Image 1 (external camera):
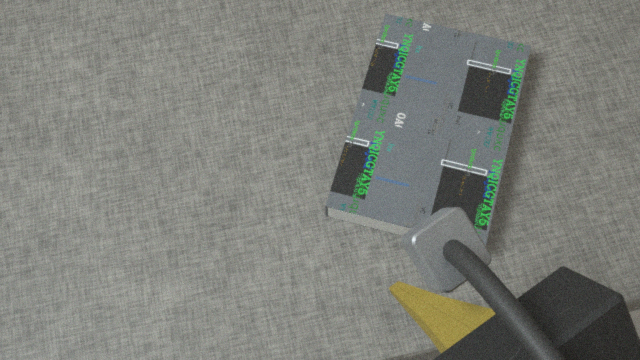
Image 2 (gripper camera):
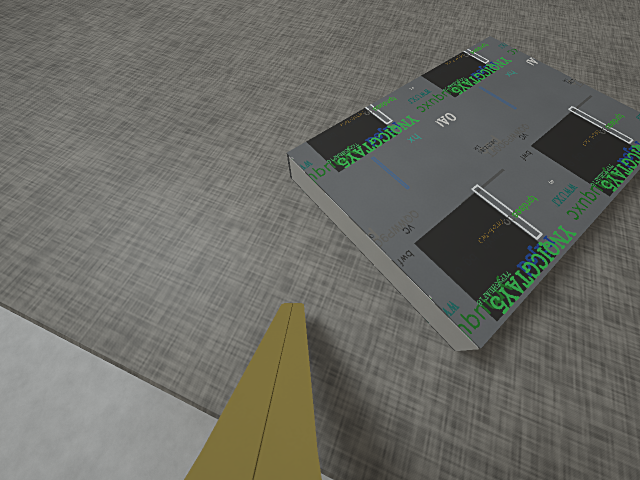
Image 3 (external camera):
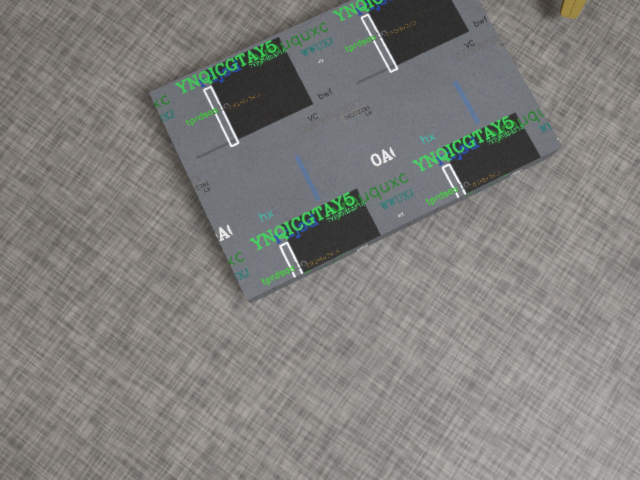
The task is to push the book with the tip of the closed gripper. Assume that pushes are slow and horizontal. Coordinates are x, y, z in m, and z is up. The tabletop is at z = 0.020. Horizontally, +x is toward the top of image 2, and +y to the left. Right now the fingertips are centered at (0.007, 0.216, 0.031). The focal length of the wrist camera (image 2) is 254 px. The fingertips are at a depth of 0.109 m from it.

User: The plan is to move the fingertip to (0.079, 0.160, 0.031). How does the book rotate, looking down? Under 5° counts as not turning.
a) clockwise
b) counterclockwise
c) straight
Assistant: a

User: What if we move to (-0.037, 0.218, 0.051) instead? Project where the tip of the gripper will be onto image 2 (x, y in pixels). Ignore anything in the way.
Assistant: (270, 449)

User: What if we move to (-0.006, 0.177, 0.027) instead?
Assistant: (383, 338)
